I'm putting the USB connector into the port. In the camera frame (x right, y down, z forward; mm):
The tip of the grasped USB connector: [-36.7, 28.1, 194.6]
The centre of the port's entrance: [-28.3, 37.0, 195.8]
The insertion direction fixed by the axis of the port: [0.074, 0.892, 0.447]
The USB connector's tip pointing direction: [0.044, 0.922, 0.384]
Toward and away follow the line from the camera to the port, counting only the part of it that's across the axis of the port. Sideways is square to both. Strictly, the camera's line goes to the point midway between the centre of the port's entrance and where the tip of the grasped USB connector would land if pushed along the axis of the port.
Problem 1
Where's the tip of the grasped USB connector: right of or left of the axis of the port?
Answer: Left

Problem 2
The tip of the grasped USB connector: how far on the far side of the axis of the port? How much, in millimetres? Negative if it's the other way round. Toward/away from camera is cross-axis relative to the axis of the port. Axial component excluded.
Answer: 4.8

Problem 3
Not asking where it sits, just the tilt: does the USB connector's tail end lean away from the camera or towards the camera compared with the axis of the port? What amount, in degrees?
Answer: Away, 3 degrees

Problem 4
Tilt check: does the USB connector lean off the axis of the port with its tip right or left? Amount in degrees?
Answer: Left, 3 degrees
